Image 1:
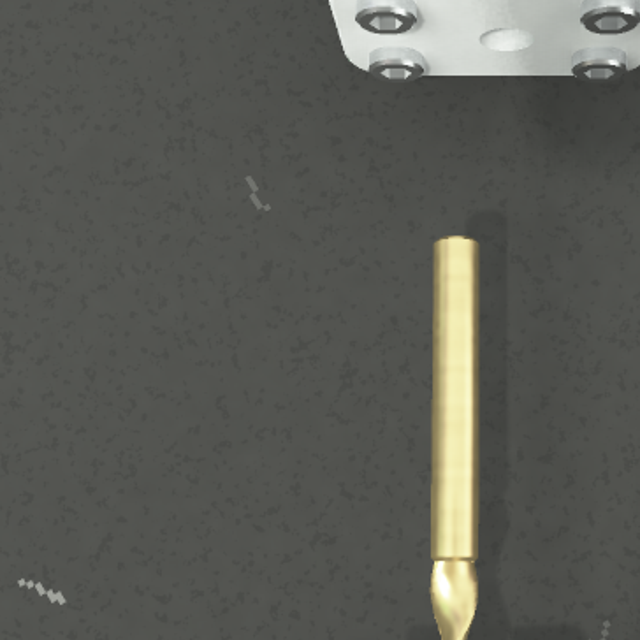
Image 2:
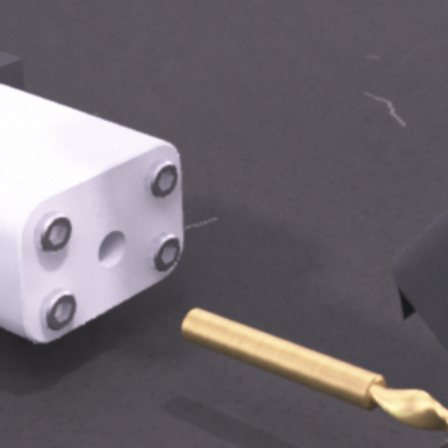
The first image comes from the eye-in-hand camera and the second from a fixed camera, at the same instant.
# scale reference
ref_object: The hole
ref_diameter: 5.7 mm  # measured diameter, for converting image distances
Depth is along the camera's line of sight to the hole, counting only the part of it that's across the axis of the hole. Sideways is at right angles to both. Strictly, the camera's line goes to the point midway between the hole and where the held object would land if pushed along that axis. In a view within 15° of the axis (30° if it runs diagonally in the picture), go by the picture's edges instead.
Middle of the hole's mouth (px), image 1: (506, 39)
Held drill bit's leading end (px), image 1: (456, 240)
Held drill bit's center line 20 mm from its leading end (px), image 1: (455, 433)
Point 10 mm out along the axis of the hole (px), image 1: (506, 132)
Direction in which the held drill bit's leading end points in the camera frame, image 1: [0.00, -0.98, 0.19]
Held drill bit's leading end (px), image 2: (191, 324)
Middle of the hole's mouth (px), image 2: (112, 248)
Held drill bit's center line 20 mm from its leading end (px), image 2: (301, 365)
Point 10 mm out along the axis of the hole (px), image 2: (161, 268)
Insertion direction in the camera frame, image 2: [-0.82, -0.22, 0.52]
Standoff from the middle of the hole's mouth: 20.5 mm
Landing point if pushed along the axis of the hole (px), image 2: (87, 280)
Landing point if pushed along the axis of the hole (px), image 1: (457, 51)
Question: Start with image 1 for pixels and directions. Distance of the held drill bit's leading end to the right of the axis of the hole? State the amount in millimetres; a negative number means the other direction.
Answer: -5.1
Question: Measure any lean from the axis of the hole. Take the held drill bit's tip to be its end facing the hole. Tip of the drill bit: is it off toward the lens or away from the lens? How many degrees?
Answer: Away from the lens, 2°
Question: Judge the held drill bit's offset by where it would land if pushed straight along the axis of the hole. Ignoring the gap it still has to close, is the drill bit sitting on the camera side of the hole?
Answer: No
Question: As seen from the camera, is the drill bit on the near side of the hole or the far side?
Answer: far
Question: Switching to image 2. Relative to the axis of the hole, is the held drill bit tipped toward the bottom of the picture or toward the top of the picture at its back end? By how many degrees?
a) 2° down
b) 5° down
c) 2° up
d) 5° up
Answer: c
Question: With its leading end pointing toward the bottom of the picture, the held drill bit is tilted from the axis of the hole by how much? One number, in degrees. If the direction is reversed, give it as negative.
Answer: +2
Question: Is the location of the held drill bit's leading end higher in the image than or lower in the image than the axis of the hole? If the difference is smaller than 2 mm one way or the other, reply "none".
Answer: Lower
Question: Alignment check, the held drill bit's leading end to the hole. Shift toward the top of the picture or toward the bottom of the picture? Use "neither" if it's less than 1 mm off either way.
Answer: Up
